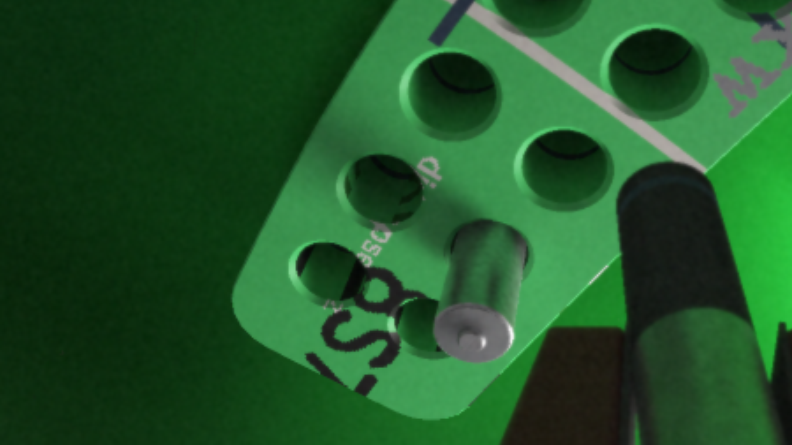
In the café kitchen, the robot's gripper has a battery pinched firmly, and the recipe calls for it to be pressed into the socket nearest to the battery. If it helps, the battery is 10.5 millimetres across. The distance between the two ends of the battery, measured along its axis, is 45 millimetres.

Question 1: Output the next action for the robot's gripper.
Swing the battery's back end 3 degrees left, pivoting on its tip. Move the battery 5.9 mm towards the camera. Then slide it straight in.
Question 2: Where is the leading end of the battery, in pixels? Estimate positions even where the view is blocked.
[665, 202]
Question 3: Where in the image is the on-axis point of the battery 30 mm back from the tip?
[707, 418]
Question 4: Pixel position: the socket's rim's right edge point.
[701, 70]
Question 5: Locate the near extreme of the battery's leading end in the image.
[662, 161]
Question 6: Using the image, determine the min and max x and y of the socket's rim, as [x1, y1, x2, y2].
[607, 30, 701, 114]
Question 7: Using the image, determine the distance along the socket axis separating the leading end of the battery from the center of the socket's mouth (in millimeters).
20.7 mm
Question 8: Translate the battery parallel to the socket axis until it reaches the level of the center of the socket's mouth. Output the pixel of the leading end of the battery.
[658, 116]
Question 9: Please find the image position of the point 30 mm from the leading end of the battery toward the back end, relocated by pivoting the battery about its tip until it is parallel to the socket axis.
[684, 420]
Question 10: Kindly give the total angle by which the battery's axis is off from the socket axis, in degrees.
3 degrees
